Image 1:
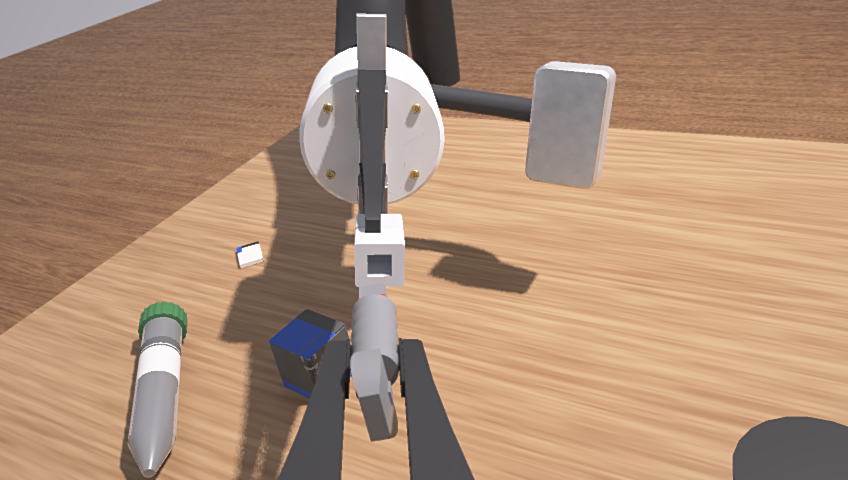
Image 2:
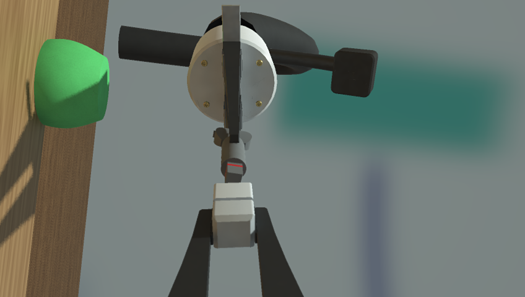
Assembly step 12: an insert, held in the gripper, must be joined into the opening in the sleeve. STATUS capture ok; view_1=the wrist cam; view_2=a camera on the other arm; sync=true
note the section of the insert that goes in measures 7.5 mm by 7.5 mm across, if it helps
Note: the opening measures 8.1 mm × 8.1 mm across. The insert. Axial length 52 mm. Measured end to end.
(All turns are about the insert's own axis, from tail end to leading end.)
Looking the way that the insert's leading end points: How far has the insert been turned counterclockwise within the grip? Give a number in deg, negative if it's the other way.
11.5

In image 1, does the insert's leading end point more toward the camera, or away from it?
away
